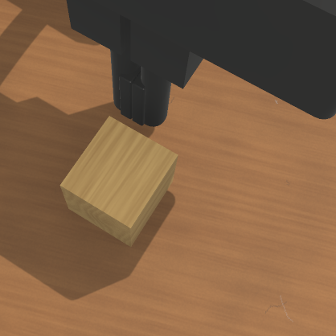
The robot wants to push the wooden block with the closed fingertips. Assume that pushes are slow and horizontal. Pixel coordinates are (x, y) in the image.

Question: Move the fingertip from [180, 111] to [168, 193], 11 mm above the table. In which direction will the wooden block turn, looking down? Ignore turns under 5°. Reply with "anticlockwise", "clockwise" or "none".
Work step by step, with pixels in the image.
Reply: In the image, it goes mostly down.
The center of mass is at [120, 183].
The push's line passes right of the center of mass.
Pushing down, right of the center of mass, turns it clockwise.
Answer: clockwise
